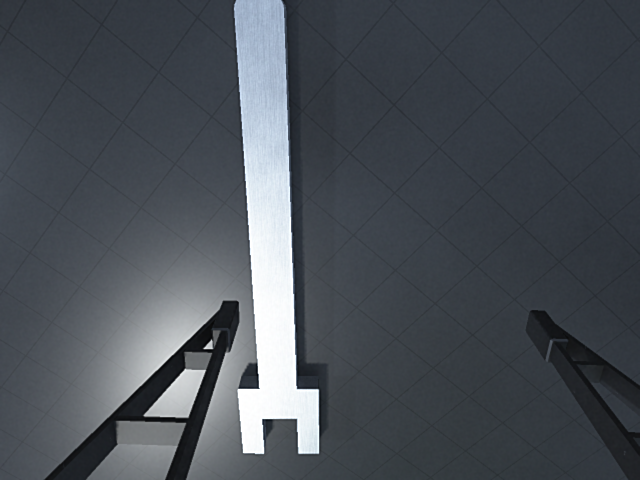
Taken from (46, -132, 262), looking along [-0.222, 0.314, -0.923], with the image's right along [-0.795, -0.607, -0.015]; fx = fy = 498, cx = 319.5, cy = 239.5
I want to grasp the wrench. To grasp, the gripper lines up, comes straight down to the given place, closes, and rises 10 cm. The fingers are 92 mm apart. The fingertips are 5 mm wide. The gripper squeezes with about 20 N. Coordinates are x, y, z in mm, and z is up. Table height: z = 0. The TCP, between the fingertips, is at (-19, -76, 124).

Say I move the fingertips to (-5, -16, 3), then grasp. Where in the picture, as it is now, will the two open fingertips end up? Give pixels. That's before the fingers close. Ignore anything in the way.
(195, 260) and (354, 265)

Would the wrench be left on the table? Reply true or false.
false

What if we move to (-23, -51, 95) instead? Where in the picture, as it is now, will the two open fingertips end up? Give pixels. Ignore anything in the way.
(223, 322) and (457, 329)

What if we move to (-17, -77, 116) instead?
(239, 294) and (514, 303)

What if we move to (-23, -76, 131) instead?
(244, 329) and (543, 338)

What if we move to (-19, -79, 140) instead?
(235, 333) and (553, 344)

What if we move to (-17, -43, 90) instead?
(203, 320) and (431, 328)

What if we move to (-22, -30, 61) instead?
(211, 312) and (407, 318)

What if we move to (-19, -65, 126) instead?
(218, 339) and (502, 348)
